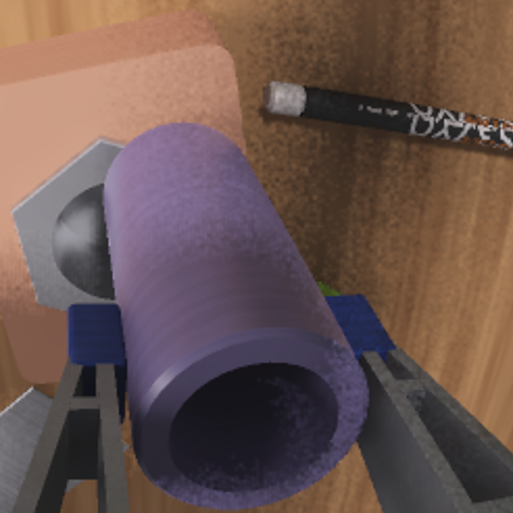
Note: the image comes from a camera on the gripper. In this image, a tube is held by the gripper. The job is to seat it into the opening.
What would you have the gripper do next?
Swing the tube's tail end 4 degrees away from the viewer, pivoting on its tip. Shift the tube 13 mm to the left and 13 mm away from the viewer. Then push it straight in.
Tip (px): (178, 194)
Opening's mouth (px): (122, 243)
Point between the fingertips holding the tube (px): (218, 331)
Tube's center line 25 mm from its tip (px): (199, 254)
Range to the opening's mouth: 17.1 cm
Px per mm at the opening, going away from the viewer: 3.9
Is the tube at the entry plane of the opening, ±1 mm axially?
No
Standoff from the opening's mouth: 5 mm
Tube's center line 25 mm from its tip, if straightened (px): (195, 264)
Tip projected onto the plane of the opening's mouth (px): (175, 181)
